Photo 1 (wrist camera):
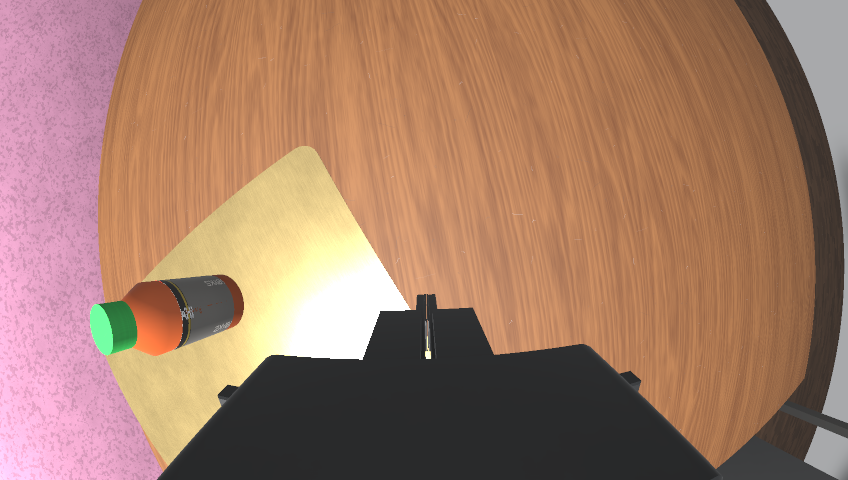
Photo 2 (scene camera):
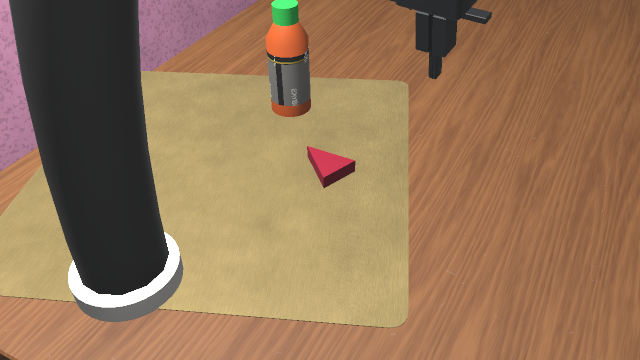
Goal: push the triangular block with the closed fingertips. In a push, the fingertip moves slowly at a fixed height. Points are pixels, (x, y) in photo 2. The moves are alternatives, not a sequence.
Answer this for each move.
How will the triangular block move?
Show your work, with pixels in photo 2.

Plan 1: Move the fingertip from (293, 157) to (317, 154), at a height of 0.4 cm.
Center of mass: (328, 166)
Looking along the push, its line passes 2.6 cm left of the center of mass.
Pushing on the left turns it clockwise.
Answer: It slides, and turns clockwise by about 25° (seen from above).

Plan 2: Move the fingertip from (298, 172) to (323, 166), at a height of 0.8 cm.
Center of mass: (328, 166)
The line of the push goes through the center of mass.
That leaves almost no lever to turn it.
Answer: It slides along with almost no turn.
